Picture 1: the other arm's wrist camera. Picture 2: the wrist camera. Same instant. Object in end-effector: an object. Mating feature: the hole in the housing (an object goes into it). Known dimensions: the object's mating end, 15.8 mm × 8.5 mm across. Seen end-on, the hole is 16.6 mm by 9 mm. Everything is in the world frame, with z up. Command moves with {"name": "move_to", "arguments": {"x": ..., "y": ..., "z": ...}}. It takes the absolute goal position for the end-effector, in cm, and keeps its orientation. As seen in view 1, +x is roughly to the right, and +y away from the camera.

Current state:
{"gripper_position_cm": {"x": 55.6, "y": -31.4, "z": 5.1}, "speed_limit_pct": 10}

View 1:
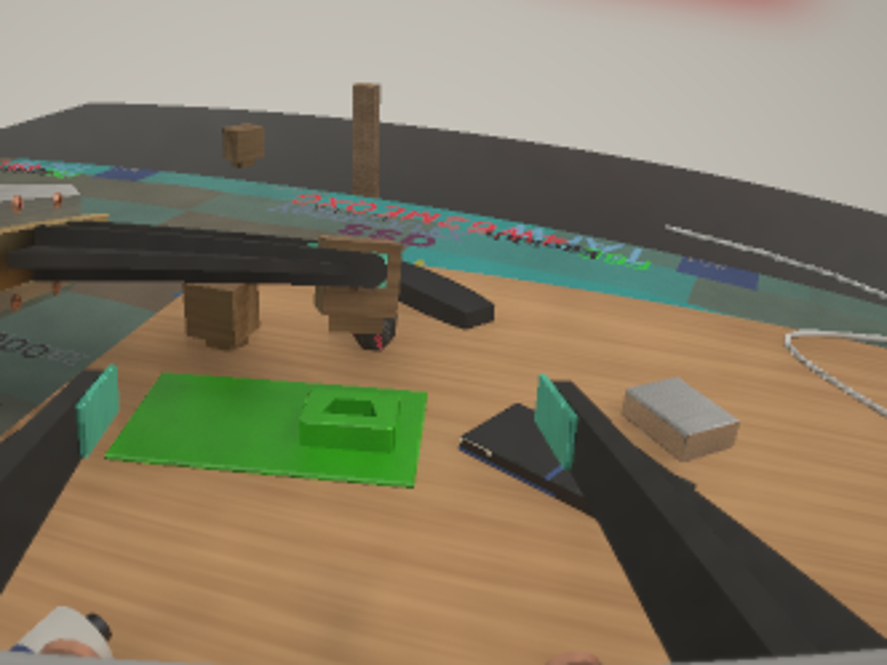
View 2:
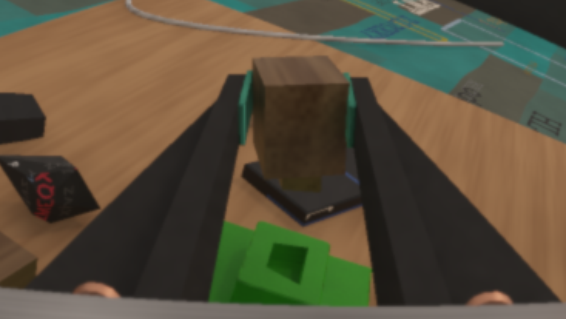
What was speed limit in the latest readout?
10%
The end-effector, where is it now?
{"x": 55.6, "y": -31.4, "z": 5.1}
